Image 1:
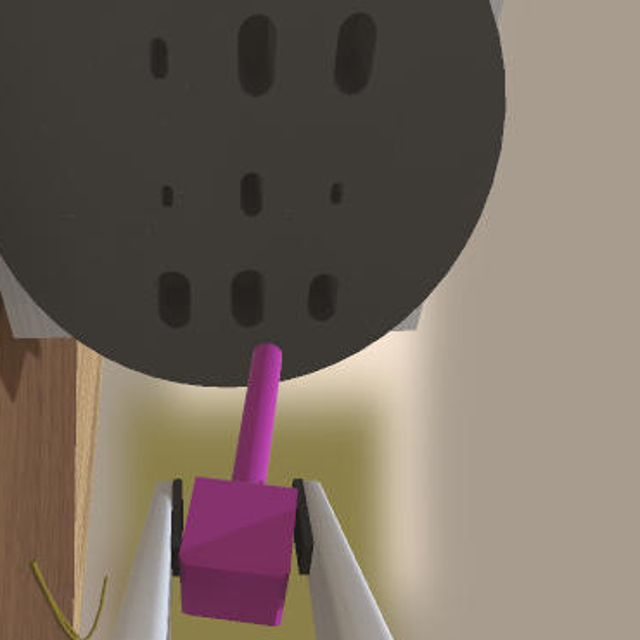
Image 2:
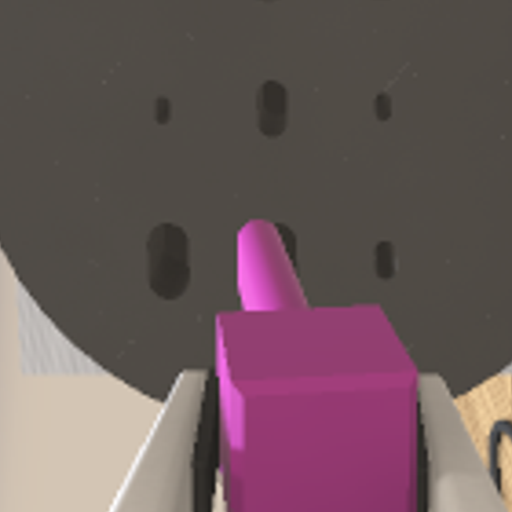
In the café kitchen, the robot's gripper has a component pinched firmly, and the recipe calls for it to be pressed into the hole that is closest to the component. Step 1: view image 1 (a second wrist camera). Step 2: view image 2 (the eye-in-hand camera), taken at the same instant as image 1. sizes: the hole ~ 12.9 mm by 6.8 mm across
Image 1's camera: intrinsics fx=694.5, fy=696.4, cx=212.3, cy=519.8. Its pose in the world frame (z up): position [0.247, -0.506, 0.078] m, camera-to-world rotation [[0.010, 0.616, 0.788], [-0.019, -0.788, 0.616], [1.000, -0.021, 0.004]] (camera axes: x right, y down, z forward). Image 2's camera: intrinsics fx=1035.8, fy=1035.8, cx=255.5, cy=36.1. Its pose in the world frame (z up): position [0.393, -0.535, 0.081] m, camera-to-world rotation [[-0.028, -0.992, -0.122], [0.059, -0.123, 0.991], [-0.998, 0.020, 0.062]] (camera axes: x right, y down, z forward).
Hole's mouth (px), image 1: (251, 195)
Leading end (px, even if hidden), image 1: (266, 365)
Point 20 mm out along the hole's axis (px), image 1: (255, 231)
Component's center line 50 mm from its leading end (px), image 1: (237, 559)
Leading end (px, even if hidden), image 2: (258, 259)
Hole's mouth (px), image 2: (272, 109)
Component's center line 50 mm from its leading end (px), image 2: (313, 430)
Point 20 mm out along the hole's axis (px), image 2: (267, 127)
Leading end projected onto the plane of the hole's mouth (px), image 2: (279, 134)
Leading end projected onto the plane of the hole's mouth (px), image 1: (247, 174)
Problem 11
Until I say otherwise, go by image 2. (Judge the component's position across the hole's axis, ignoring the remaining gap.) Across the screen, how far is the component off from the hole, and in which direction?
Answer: 1.6 mm to the right
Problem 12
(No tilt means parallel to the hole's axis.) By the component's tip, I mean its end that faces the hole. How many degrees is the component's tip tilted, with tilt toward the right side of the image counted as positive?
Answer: -9°
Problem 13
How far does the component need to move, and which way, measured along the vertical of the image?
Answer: 5.8 mm toward the top
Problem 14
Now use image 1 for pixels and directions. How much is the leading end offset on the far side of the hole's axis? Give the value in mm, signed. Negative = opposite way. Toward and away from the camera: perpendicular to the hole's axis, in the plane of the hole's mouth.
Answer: -6.0
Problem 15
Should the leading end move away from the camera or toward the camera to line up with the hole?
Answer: Away
